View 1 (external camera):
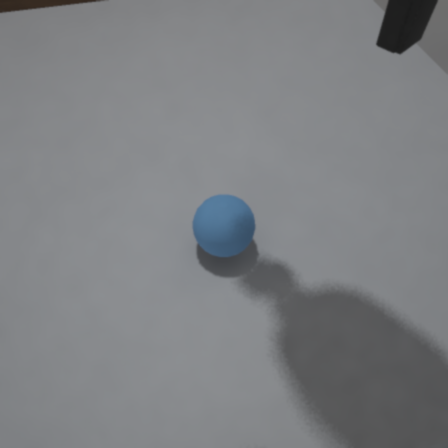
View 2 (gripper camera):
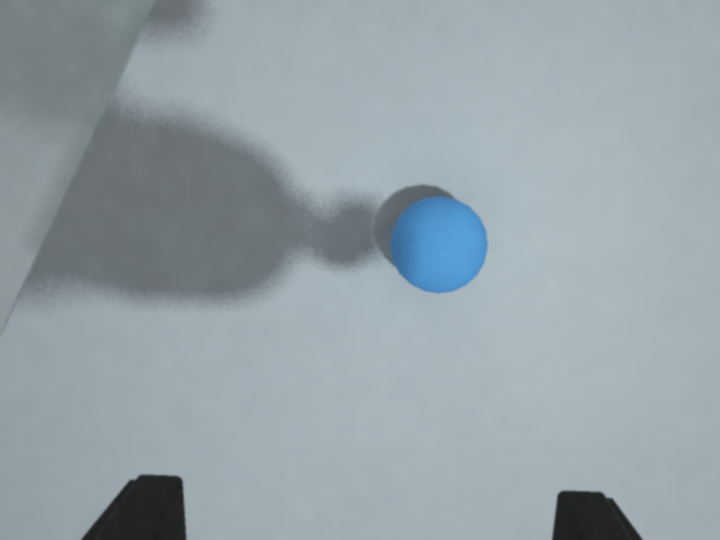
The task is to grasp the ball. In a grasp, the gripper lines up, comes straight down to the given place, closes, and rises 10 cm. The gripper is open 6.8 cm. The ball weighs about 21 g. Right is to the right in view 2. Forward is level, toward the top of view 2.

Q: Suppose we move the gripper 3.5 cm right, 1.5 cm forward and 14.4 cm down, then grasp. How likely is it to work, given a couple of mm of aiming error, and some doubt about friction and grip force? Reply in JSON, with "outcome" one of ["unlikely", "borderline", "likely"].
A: {"outcome": "likely"}

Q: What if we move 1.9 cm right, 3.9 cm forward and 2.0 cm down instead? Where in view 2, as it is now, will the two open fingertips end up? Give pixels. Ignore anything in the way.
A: (294, 287) and (632, 297)

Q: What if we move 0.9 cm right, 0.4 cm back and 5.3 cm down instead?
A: (279, 404) and (525, 412)

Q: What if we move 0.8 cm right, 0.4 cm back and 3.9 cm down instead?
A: (267, 431) and (536, 440)

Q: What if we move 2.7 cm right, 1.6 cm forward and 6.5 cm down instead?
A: (346, 323) and (583, 331)
